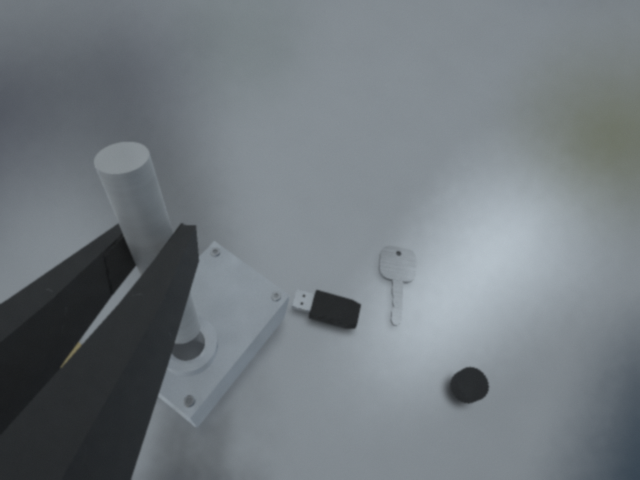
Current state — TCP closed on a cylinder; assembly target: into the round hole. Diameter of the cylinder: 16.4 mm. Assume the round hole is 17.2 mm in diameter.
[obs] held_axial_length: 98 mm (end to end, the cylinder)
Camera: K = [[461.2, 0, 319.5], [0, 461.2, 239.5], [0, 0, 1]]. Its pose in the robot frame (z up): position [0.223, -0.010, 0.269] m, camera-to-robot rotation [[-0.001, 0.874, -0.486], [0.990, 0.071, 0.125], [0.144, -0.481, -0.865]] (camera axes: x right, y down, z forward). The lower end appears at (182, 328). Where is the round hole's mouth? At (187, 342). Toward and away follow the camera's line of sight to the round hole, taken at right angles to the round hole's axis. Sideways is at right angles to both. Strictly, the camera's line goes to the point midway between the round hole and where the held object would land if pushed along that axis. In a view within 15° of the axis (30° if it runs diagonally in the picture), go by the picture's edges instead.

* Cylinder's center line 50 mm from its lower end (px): (158, 258)
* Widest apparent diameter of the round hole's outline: 37 px
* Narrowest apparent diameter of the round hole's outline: 33 px
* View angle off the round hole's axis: 18°
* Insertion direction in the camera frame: [-0.14, 0.48, 0.86]
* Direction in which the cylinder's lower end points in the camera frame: [-0.03, 0.68, 0.73]
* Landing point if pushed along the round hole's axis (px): (186, 337)
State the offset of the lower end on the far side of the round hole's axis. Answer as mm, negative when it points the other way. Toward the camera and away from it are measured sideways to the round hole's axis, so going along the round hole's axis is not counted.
2.3
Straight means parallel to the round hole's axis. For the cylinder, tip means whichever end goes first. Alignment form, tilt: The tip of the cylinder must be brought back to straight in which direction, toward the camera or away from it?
The tip must be brought back 15° away from the camera.
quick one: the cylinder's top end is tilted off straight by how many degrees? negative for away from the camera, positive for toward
-15°
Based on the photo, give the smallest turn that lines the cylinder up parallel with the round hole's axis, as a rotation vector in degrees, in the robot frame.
[-7, 14, 0]
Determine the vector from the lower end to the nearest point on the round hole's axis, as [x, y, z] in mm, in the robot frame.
[2.2, 0.7, 0.0]
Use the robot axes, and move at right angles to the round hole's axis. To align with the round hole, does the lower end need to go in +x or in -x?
+x
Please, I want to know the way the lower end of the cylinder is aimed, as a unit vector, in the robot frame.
[0.24, 0.11, -0.96]
